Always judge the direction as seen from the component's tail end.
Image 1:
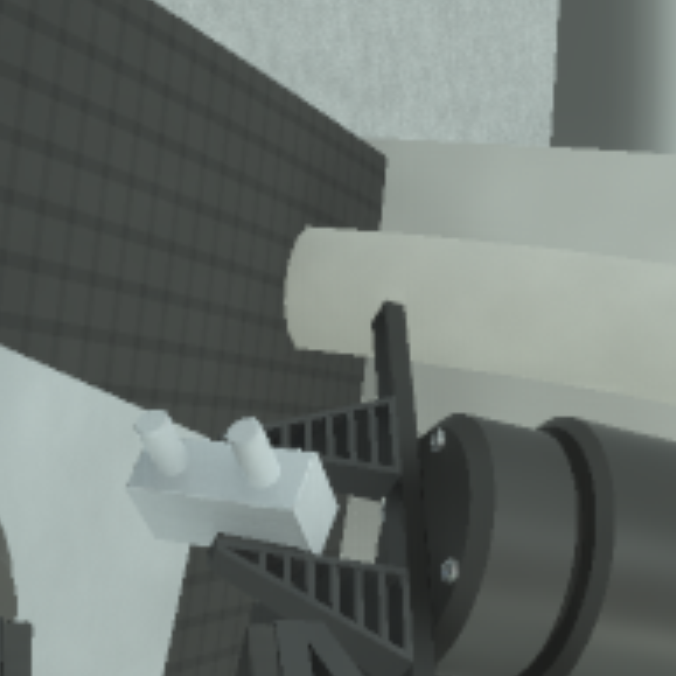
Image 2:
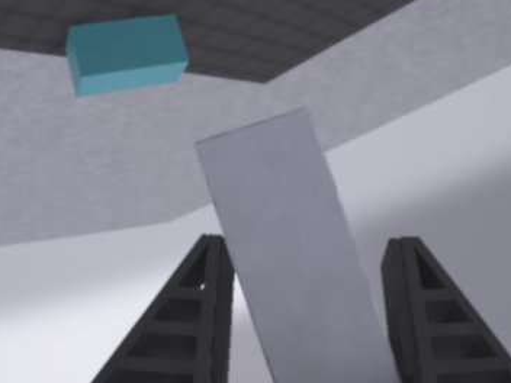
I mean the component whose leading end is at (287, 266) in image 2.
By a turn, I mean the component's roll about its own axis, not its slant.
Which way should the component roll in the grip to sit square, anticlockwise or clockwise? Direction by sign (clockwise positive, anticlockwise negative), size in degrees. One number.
20
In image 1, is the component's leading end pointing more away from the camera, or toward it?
Toward
